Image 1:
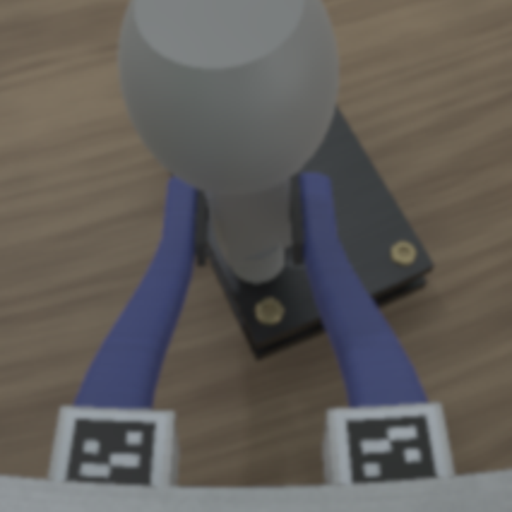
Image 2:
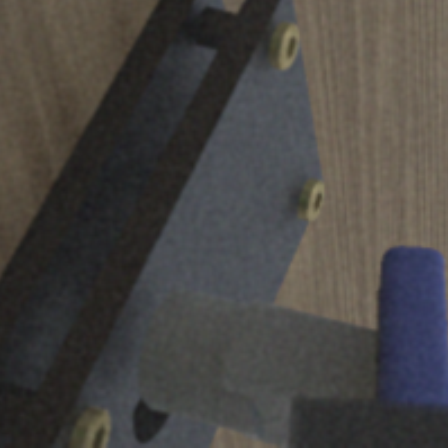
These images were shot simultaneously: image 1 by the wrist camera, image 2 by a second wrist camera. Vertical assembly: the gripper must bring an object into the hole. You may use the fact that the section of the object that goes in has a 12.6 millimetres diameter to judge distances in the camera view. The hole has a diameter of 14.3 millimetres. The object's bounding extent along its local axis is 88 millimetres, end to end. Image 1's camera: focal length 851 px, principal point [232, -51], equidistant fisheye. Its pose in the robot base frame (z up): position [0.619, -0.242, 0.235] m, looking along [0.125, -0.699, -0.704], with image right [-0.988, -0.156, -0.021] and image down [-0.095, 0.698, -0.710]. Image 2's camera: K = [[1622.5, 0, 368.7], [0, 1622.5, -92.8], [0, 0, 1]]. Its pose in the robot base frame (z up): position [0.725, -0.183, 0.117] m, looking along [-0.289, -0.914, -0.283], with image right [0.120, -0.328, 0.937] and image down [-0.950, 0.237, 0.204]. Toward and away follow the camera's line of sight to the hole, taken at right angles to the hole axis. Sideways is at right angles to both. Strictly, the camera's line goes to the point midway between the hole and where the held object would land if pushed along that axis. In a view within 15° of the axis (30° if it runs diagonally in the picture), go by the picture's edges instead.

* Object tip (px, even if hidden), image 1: [257, 257]
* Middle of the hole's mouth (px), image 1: [299, 240]
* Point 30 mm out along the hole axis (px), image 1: [306, 176]
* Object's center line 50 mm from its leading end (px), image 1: [239, 142]
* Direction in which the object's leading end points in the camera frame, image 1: [0.09, 0.70, 0.71]
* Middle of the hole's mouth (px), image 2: [162, 379]
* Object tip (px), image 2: [165, 347]
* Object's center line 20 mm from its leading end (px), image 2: [341, 393]
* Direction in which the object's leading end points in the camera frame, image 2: [-0.94, -0.15, 0.32]
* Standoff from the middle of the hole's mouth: 3 mm
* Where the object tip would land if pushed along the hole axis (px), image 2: [140, 339]
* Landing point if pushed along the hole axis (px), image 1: [257, 262]
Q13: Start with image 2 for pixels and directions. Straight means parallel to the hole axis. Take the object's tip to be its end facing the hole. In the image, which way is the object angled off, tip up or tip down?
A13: Tip down
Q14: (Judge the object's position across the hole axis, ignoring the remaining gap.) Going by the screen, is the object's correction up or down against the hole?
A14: The correction is down on the screen.
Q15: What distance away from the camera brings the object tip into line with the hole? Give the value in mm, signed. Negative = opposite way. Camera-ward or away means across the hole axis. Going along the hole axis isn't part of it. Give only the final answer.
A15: 11
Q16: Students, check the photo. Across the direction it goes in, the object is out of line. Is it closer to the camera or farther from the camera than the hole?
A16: Closer
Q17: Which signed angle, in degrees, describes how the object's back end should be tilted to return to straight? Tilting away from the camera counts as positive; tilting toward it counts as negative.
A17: +2.9°
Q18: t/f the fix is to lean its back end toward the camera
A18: false
